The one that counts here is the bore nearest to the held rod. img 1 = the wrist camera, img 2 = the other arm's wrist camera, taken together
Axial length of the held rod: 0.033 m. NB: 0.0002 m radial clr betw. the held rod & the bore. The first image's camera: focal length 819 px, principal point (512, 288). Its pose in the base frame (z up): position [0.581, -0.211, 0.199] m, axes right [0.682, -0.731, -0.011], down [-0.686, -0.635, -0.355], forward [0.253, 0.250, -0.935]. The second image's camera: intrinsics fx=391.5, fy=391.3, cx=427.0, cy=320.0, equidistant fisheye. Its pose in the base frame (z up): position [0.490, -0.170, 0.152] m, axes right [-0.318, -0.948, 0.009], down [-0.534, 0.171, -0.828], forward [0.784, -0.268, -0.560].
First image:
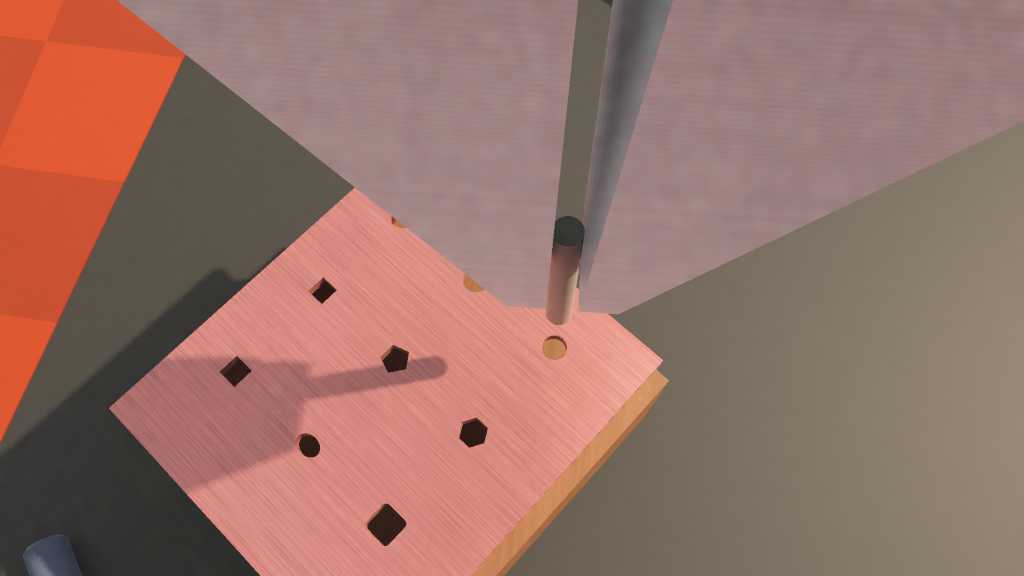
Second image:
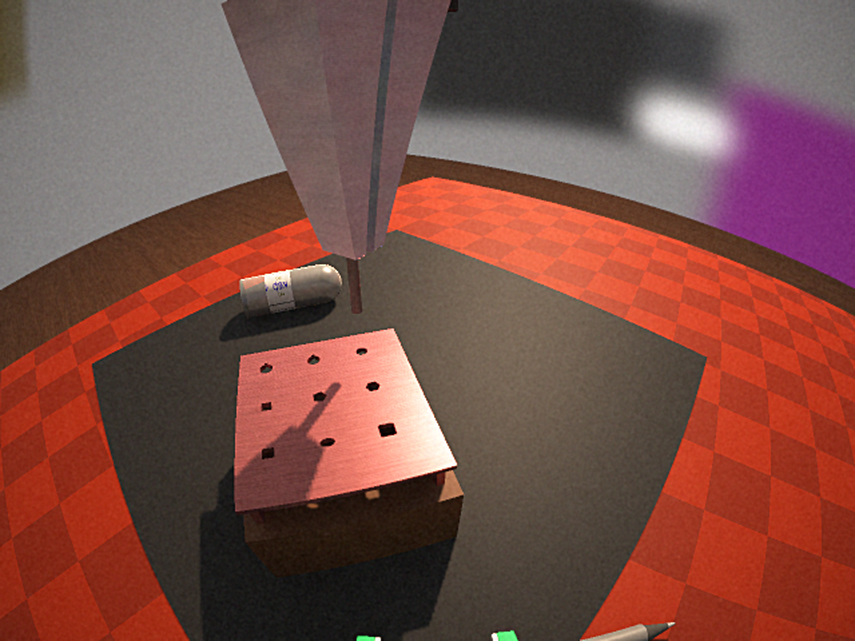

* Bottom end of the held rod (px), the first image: (558, 312)
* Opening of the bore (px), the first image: (554, 347)
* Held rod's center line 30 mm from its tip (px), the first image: (567, 239)
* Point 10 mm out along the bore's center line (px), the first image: (556, 331)
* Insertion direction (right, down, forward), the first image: [0.01, 0.36, 0.93]
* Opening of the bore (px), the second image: (361, 351)
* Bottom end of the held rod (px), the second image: (357, 311)
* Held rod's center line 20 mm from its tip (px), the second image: (352, 264)
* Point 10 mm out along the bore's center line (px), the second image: (359, 331)
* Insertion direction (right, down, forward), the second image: [-0.01, 0.83, 0.56]
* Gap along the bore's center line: 19.8 mm
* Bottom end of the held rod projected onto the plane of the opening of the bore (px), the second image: (361, 351)
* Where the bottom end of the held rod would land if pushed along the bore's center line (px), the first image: (554, 347)
